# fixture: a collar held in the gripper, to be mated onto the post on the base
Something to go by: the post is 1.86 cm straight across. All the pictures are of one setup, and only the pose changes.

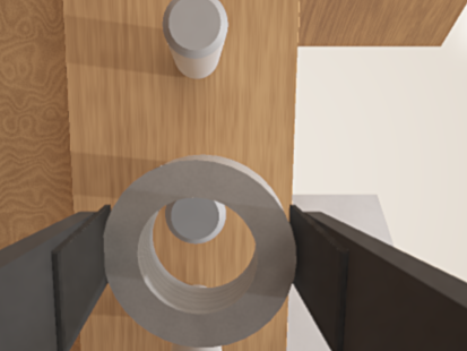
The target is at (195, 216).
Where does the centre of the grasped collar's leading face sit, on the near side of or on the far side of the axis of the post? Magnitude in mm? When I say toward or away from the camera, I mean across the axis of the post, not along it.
4.1 mm to the far side

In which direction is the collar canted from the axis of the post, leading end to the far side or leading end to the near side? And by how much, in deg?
0°
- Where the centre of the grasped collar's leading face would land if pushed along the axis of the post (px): (203, 229)

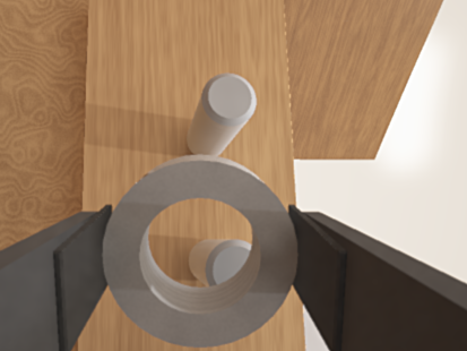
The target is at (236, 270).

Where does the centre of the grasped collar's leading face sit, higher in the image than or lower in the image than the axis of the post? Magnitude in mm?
9.6 mm higher

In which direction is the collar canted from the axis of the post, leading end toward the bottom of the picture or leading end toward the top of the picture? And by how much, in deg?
18° up
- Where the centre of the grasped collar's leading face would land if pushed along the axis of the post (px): (196, 238)

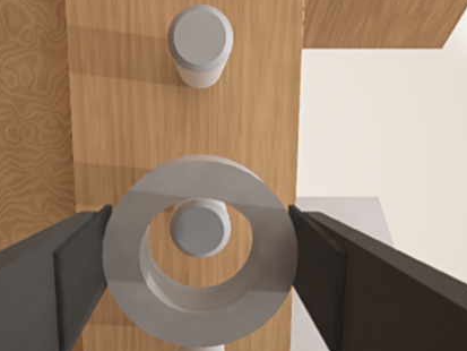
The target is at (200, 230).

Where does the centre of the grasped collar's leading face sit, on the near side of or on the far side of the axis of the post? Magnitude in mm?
0.0 mm

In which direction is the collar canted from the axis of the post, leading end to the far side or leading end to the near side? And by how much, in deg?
0°
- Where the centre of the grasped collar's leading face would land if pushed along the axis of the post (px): (200, 230)

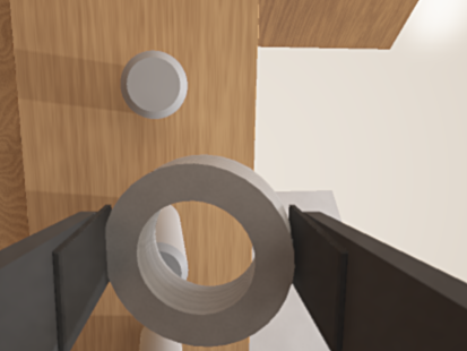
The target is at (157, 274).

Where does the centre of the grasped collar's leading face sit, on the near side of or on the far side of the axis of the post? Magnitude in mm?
11.7 mm to the near side
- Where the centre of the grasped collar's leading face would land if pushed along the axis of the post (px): (202, 229)

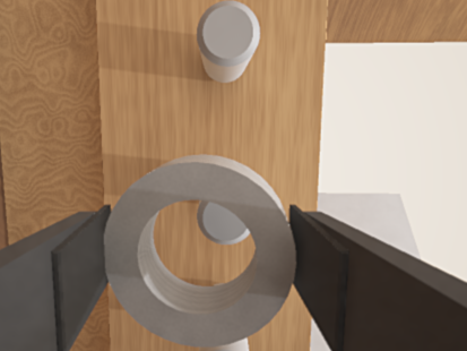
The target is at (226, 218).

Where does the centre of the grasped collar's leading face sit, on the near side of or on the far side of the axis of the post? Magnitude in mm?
2.3 mm to the far side

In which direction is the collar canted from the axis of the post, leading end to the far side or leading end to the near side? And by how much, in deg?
1° to the near side
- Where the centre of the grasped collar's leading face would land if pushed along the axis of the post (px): (205, 224)

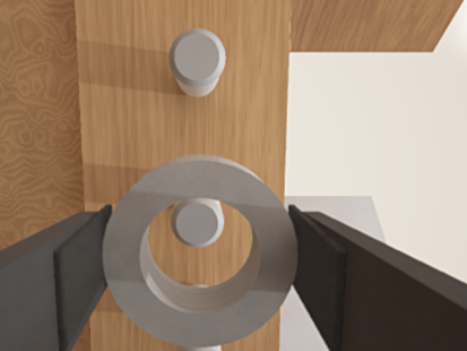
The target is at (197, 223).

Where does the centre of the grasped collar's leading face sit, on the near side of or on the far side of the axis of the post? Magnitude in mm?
2.5 mm to the near side

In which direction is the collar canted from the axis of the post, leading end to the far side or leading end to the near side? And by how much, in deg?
0°
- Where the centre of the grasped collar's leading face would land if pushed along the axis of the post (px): (199, 216)

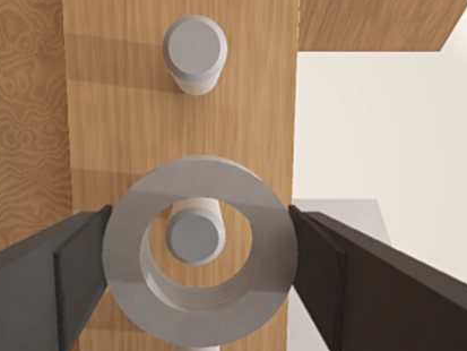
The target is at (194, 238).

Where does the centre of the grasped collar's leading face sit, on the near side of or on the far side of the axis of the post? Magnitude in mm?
2.5 mm to the near side

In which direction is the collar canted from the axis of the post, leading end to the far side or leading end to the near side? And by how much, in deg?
0°
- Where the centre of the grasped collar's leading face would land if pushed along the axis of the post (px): (200, 230)

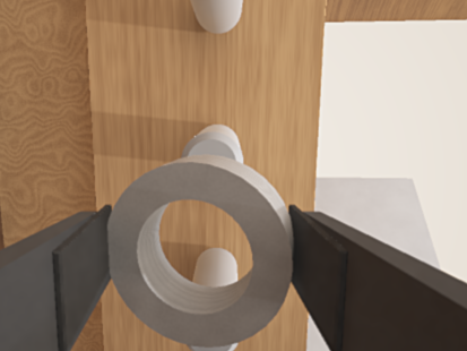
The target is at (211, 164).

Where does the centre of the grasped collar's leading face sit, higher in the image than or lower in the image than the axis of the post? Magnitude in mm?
19.6 mm lower

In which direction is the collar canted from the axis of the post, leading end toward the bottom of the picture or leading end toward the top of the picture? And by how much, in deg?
0°
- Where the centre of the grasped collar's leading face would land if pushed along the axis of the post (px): (209, 229)
